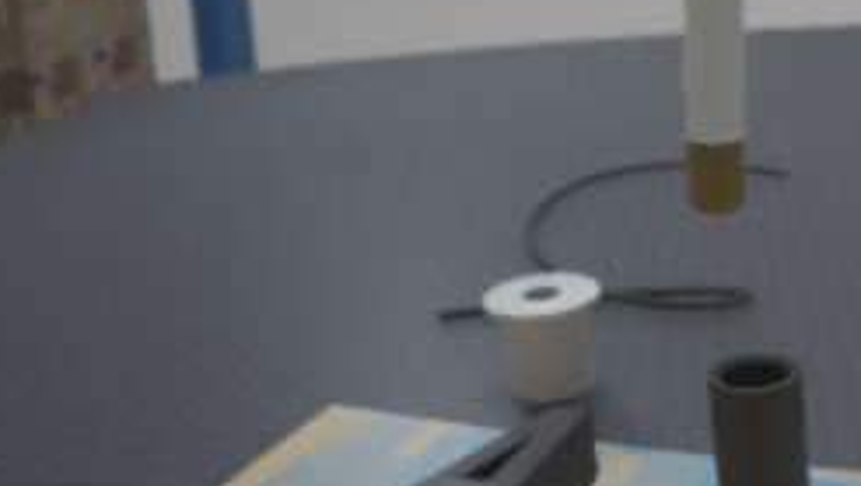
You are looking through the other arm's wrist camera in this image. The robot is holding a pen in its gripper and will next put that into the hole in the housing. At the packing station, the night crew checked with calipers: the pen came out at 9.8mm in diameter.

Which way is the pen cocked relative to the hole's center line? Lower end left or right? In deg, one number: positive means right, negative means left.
-2
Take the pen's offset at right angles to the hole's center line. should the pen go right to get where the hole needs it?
yes
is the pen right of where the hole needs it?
no
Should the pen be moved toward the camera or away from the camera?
away from the camera
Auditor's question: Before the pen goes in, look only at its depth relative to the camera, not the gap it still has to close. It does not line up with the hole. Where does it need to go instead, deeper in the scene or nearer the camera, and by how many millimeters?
Deeper in the scene, 3 mm
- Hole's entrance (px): (754, 370)
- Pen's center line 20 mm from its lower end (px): (714, 93)
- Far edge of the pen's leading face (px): (716, 199)
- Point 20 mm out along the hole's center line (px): (746, 268)
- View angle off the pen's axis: 69°
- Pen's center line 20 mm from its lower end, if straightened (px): (709, 91)
